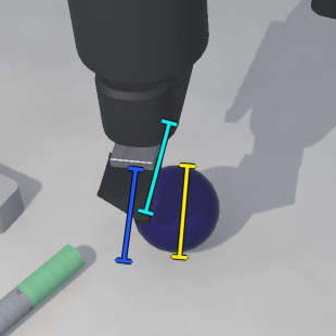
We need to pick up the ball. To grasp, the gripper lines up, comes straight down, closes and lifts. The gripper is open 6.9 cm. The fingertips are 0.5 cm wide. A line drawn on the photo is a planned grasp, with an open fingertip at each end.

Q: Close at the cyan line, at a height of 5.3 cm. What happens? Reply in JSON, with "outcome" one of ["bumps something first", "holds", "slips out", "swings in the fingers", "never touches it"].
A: {"outcome": "never touches it"}
